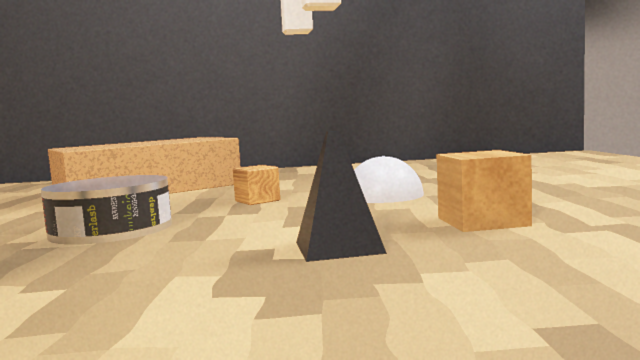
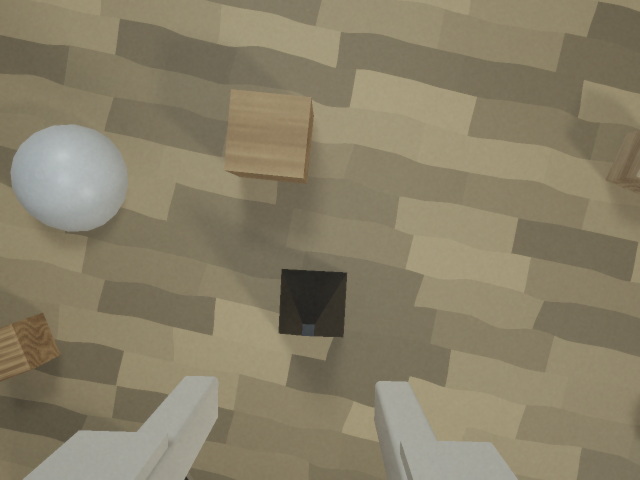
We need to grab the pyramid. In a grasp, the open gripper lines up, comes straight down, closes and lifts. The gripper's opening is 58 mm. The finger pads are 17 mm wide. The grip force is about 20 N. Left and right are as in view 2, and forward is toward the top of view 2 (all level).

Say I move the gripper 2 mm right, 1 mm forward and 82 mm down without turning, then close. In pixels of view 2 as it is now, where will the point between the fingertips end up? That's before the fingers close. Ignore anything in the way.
(310, 334)

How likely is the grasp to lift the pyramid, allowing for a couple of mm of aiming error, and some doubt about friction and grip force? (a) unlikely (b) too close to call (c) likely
c
